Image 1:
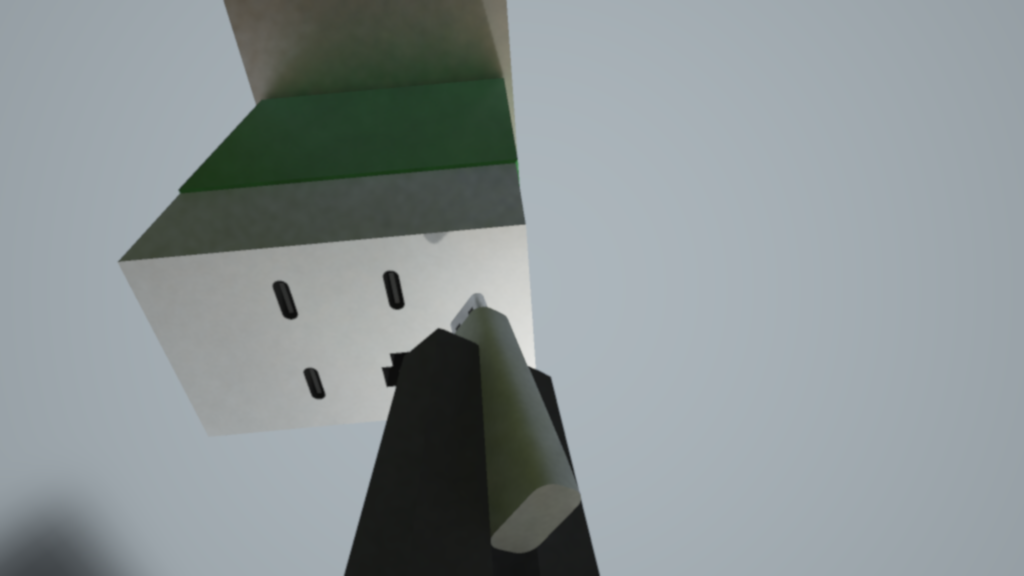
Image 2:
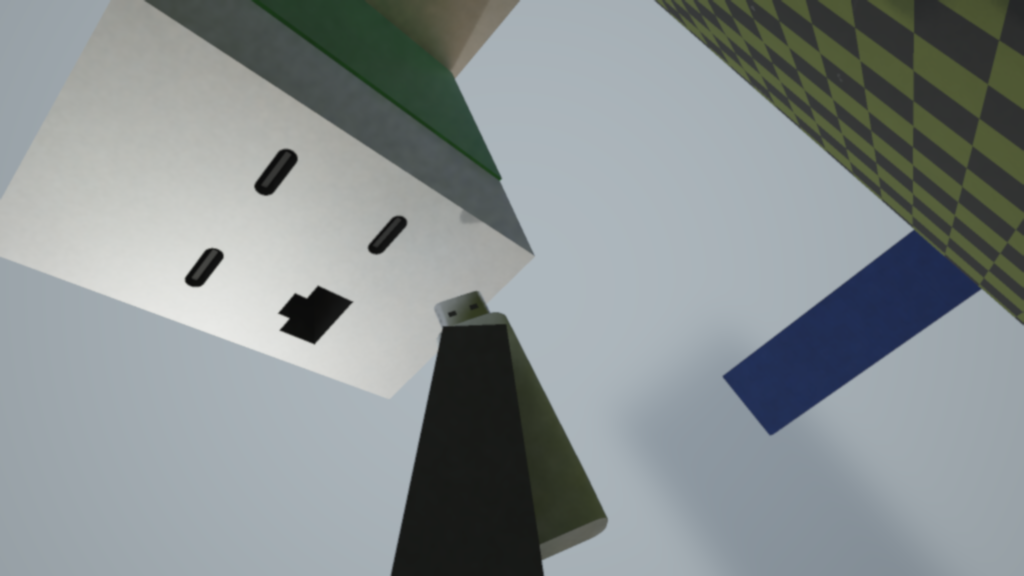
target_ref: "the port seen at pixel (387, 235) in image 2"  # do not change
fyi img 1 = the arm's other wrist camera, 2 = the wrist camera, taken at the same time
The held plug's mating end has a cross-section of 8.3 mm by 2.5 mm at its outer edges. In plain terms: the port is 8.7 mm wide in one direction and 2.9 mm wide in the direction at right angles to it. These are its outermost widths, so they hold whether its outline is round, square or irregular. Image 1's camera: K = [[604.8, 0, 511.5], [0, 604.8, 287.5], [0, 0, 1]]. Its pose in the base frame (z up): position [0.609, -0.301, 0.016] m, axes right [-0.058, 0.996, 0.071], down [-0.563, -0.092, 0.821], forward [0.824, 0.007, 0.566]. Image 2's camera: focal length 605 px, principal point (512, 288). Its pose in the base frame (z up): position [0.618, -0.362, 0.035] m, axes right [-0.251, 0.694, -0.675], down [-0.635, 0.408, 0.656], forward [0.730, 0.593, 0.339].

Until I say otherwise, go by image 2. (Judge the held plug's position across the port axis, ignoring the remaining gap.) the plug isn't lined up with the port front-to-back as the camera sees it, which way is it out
back, away from the camera
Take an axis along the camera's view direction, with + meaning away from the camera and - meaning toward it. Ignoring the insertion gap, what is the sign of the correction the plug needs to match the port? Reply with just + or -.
-
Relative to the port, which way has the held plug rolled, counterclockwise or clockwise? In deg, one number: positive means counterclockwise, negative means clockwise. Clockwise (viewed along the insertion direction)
-41
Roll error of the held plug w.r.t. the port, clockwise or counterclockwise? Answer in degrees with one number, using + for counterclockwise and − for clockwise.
-41
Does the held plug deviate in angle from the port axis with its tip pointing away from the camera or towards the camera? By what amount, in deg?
8 deg towards
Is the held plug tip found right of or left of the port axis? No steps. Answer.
right
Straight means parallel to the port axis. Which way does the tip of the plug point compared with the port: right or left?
Left
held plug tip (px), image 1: (466, 310)
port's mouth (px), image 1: (393, 290)
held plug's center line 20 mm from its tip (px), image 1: (493, 390)
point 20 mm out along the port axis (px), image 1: (380, 364)
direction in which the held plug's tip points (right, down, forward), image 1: [-0.25, -0.54, 0.81]
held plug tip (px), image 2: (457, 300)
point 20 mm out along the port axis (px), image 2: (401, 318)
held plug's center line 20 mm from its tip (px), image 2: (501, 398)
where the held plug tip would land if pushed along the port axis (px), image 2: (448, 270)
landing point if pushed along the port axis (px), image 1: (466, 284)
